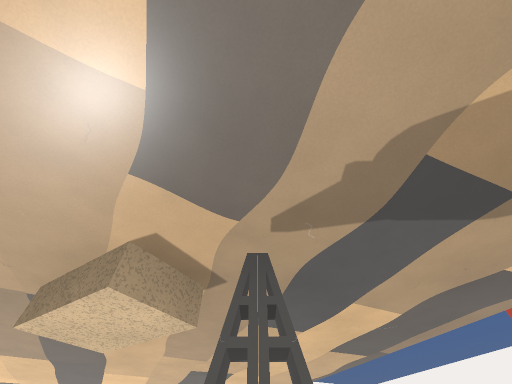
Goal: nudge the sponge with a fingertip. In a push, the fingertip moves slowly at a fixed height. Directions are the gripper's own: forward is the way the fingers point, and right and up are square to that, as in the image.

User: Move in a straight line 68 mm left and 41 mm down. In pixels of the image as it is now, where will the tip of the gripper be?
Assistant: (143, 298)

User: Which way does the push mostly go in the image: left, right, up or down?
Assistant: left

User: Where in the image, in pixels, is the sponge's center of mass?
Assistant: (114, 305)

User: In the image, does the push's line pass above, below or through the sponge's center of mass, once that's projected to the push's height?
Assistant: Through it

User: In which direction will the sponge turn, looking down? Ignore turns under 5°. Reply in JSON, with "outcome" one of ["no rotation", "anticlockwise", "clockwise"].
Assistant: {"outcome": "no rotation"}
